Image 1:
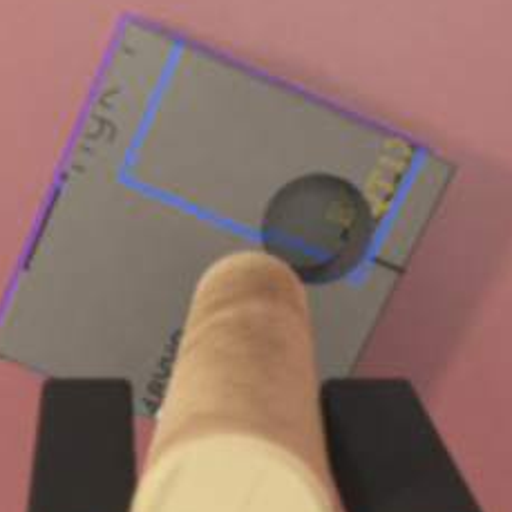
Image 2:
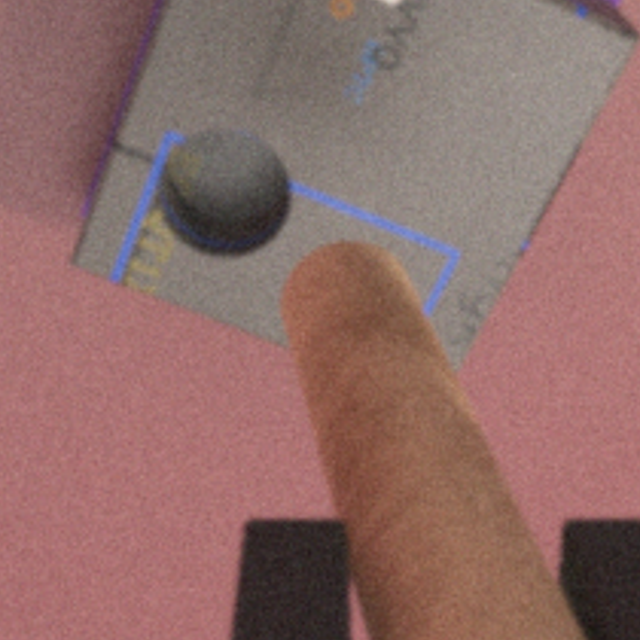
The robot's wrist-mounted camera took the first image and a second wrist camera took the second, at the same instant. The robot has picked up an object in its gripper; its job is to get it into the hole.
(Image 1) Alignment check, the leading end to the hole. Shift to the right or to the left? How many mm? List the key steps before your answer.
Leading end at [250, 305], hole at [317, 229]
Gap along the axis ≈ 46.8 mm
Pushed straight in, it lands at [220, 247]
Its miss has a component of 96.5 px to the left
Scale that way ≈ 5.27 px/mm
Offset = 96.5 / 5.27 = 18.3 mm
Answer: 18.3 mm right

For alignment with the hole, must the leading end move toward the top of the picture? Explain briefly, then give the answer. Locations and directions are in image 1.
Leading end at [250, 305], hole at [317, 229]
Gap along the axis ≈ 46.8 mm
Pushed straight in, it lands at [220, 247]
Its miss has a component of 17.8 px toward the bottom of the picture
Scale that way ≈ 5.21 px/mm
Offset = 17.8 / 5.21 = 3.4 mm
Answer: Yes

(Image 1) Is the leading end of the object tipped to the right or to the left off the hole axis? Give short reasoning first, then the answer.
Leading end at [250, 305]
50 mm back along its center line: [241, 409]
If it were straight, that would be at [305, 412]
The difference has a component of 63.6 px to the left
At about 9.23 px/mm, that's 63.6 / 9.23 = 6.9 mm
Its rear end leans asin(6.9 / 50) = 8° that way, so its leading end points to the right
Answer: Right

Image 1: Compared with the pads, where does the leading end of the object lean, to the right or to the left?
Right

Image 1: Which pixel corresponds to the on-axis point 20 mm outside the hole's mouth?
[338, 249]

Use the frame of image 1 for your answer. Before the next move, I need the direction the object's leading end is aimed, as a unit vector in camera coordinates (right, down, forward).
[0.14, -0.24, 0.96]

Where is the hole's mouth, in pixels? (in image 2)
[224, 195]

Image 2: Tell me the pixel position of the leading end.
[345, 299]

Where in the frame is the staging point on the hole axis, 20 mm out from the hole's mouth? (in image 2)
[215, 243]

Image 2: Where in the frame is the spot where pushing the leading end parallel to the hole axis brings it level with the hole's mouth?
[339, 174]

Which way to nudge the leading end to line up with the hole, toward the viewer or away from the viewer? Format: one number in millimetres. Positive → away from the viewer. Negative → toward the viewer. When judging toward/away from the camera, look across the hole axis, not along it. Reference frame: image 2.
+4.9
